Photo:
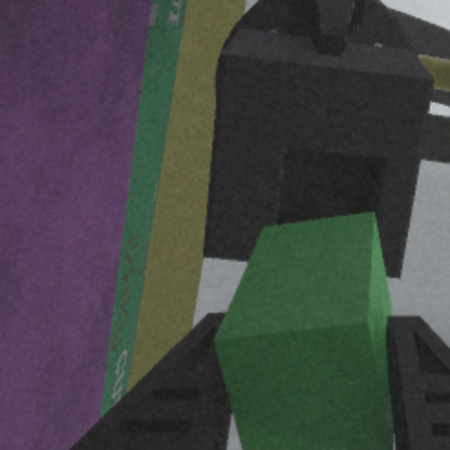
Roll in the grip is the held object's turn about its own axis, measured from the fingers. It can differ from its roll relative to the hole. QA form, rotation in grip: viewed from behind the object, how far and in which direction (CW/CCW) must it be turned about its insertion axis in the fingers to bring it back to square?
12° CW

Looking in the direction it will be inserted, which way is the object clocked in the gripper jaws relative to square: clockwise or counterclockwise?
Counterclockwise

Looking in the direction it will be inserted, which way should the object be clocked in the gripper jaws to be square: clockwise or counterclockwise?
Clockwise

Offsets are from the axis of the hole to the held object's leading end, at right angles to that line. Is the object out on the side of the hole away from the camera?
Yes

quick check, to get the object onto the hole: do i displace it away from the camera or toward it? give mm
toward the camera, 2.5 mm

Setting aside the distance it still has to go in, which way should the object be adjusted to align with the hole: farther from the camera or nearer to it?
Nearer

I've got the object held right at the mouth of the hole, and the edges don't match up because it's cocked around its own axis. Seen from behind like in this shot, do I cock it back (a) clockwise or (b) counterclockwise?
a

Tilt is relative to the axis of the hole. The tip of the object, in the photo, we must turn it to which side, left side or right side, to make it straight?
left

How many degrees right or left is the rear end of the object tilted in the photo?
6° left.
